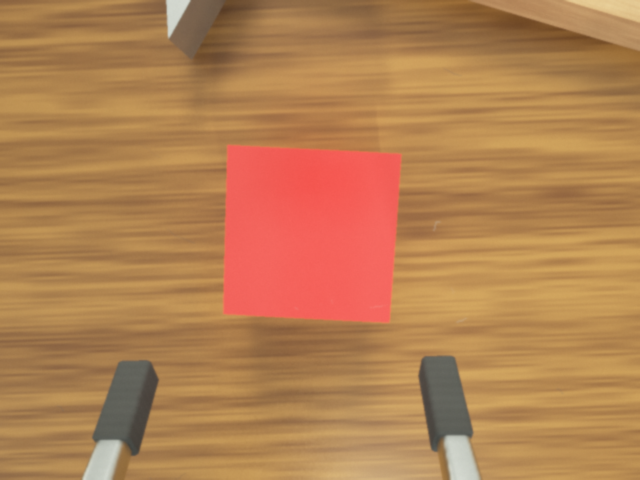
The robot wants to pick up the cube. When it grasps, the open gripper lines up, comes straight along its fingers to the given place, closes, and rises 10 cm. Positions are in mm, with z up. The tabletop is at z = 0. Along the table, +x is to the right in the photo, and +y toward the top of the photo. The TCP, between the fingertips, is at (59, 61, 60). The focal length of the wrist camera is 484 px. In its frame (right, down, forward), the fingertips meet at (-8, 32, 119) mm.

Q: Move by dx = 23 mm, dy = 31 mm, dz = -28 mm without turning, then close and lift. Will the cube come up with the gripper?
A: No

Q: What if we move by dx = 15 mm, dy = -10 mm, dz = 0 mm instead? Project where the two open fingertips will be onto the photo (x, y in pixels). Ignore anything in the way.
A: (218, 409) and (480, 405)

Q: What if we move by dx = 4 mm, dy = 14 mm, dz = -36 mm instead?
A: (206, 282) and (410, 279)

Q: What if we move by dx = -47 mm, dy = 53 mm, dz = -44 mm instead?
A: (51, 161) and (250, 157)
